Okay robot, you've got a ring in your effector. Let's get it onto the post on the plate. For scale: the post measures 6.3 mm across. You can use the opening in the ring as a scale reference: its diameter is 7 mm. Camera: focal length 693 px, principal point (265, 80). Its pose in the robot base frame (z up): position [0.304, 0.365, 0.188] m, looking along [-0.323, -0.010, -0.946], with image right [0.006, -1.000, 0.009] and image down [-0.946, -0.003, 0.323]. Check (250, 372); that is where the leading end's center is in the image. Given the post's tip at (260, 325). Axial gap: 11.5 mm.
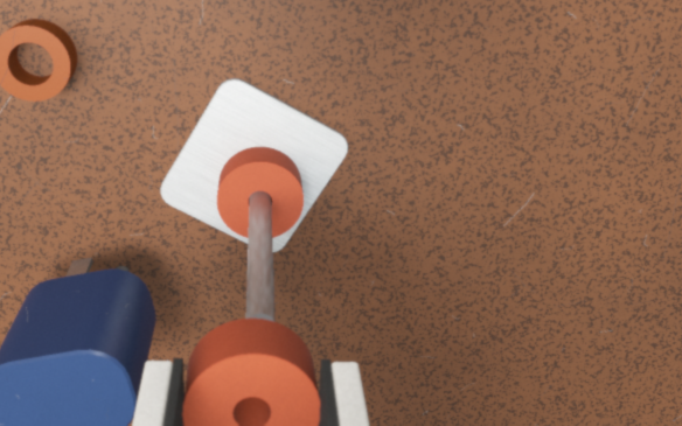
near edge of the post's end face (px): (260, 313)
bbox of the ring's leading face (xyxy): [187, 317, 313, 424]
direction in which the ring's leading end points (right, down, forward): [-0.04, -0.27, 0.96]
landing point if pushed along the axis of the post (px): (251, 333)
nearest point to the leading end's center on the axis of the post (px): (260, 364)

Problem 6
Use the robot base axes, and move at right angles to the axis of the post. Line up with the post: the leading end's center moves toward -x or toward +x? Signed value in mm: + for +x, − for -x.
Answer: 1.8

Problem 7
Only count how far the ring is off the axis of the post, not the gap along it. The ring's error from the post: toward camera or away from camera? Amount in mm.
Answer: Away from camera, 1.8 mm.

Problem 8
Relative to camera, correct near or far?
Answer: Near

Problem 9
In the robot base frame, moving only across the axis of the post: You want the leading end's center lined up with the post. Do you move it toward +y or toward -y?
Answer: -y

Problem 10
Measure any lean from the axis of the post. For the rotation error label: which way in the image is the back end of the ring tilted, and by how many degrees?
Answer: Right, 2°

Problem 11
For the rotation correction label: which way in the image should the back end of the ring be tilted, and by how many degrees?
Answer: Left, 2°

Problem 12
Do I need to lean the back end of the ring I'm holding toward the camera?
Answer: No.

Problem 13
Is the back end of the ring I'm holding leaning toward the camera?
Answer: Yes.

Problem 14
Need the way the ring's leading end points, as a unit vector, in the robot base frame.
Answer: [-0.06, 0.03, -1.00]

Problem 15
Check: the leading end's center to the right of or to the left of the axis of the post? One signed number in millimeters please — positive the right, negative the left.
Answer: -2.0

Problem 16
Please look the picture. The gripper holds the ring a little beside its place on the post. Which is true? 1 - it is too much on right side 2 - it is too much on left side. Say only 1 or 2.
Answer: 2

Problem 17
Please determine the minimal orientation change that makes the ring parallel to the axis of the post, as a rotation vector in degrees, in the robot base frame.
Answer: [-2, -3, 0]
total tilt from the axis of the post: 4°
